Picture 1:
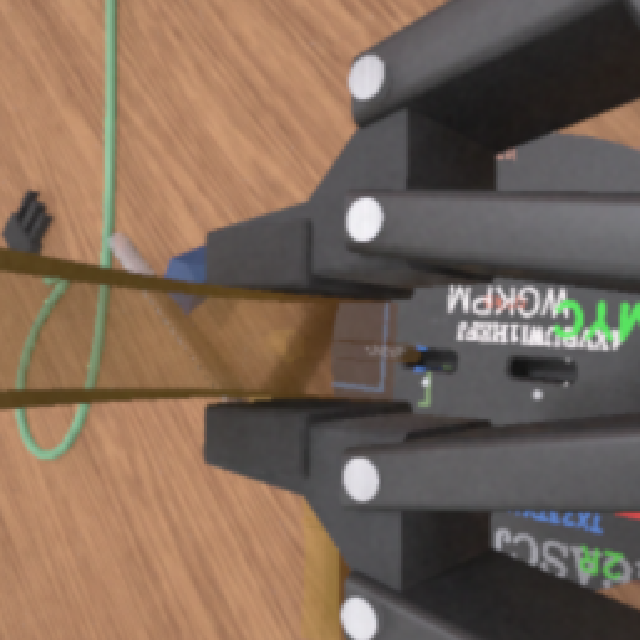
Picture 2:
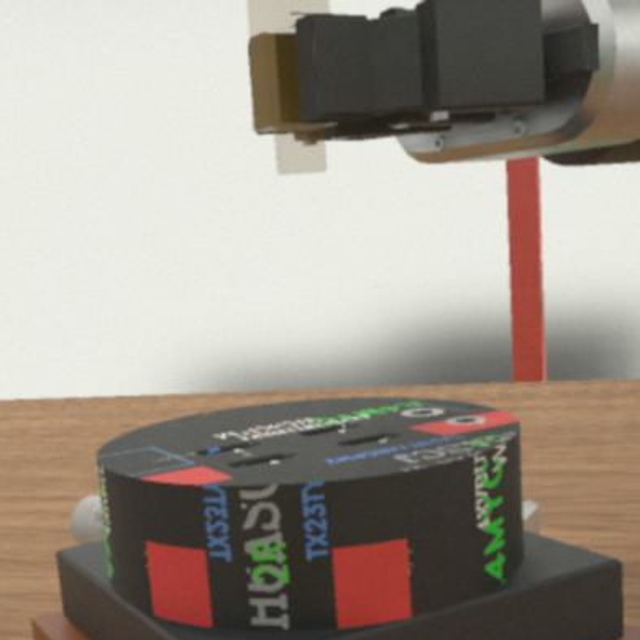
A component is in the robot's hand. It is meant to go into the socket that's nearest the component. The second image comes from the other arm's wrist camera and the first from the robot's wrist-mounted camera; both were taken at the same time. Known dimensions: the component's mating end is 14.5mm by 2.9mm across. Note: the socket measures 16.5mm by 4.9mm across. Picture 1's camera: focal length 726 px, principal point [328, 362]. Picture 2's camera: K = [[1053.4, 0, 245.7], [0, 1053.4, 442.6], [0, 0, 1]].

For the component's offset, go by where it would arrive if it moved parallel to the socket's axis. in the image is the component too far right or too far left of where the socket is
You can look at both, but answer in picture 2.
too far left

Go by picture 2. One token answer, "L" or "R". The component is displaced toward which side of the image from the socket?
L

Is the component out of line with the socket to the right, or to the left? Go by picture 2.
left

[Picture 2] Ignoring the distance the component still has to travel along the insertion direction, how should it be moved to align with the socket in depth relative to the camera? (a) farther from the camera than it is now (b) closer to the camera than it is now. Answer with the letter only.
b

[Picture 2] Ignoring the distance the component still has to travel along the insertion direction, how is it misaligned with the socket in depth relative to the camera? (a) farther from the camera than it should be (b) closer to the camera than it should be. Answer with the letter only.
a

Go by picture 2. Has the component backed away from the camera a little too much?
Yes
